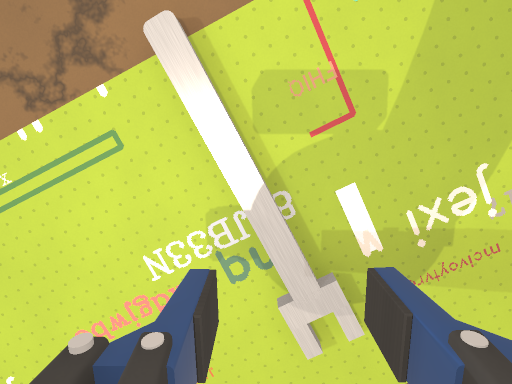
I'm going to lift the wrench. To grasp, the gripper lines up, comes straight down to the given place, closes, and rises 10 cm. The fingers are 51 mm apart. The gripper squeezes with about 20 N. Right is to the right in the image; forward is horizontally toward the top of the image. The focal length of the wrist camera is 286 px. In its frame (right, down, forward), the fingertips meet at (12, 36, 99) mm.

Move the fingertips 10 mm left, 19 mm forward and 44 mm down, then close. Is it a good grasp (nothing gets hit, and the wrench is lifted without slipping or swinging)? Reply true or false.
true

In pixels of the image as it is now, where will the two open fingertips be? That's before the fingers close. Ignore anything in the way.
(209, 210) and (314, 209)

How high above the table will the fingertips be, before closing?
6 mm

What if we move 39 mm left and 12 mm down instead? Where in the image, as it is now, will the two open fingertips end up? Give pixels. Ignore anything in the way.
(122, 278) and (253, 277)

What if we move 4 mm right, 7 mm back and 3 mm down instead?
(230, 308) and (372, 307)

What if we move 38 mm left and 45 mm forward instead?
(94, 166) and (254, 164)

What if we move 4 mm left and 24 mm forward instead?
(204, 230) and (359, 229)
